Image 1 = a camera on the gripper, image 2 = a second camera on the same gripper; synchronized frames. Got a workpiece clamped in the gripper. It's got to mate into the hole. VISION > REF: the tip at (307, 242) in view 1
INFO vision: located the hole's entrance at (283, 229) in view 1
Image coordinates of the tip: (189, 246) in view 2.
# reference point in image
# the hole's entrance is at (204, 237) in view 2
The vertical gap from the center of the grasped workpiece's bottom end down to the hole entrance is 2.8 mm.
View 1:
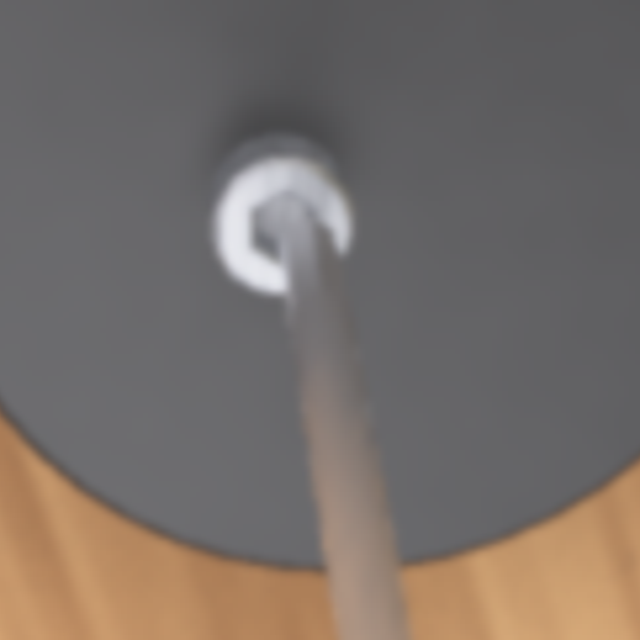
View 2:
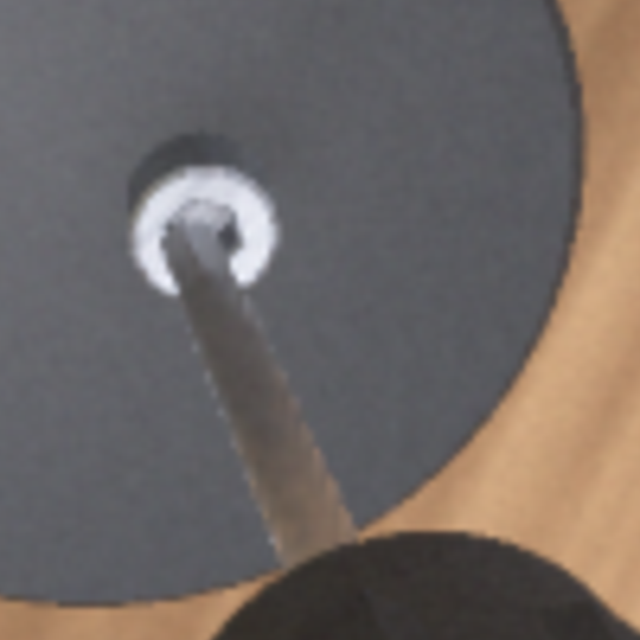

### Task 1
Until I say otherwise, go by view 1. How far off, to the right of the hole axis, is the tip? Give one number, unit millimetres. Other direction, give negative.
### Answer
1

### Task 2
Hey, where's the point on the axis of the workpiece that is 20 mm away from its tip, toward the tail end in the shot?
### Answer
(335, 404)

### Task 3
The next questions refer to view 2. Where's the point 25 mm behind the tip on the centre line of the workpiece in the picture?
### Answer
(256, 402)

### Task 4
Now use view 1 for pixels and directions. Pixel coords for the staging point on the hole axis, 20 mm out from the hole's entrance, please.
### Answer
(310, 345)

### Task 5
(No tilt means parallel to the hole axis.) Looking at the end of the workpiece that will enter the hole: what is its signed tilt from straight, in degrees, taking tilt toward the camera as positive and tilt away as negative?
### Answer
7°

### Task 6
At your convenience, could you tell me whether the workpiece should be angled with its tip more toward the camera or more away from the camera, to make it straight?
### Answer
Away

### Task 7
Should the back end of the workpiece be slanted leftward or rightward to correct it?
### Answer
It should be slanted rightward.

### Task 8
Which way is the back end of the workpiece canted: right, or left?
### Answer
It's canted left.

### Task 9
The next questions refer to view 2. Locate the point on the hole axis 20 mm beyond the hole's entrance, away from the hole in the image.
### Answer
(225, 392)

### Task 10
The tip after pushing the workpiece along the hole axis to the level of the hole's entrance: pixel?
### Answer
(186, 226)

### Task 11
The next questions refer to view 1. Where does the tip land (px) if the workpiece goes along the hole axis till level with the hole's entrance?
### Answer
(303, 227)

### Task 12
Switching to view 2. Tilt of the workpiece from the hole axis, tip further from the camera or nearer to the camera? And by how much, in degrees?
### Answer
Further, 5°
